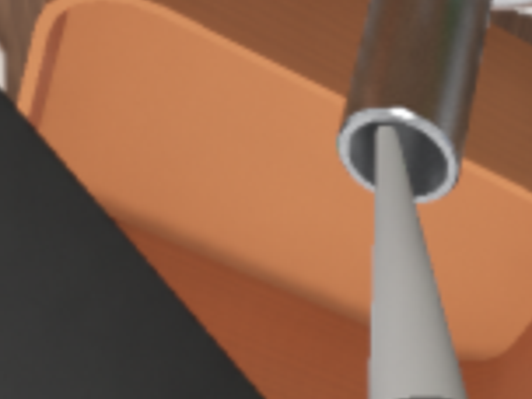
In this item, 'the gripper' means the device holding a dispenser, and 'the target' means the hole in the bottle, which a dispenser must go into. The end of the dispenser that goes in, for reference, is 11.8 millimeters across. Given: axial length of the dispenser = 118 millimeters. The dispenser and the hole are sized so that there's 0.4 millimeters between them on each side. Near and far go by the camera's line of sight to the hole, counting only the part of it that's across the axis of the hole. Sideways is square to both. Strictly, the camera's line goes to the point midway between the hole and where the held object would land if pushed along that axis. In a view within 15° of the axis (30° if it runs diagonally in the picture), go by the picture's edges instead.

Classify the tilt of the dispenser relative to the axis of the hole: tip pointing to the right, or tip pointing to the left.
Left
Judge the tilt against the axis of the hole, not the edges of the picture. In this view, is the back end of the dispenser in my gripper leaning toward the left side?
No
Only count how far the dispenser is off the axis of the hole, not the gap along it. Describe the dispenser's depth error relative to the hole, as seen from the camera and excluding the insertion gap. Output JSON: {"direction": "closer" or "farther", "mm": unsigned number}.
{"direction": "closer", "mm": 4}
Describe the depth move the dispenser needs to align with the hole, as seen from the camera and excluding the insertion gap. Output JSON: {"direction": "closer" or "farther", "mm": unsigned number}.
{"direction": "farther", "mm": 4}
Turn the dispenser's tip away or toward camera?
toward
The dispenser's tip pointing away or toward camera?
away
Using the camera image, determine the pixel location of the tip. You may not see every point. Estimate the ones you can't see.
[386, 133]
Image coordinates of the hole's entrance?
[398, 159]
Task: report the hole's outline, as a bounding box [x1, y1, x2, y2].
[347, 120, 448, 197]
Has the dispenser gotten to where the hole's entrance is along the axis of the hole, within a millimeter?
Yes
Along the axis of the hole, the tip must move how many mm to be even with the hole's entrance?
0 mm
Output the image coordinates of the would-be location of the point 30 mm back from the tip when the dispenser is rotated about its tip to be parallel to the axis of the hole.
[344, 329]
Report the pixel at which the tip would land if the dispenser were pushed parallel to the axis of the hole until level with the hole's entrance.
[387, 130]
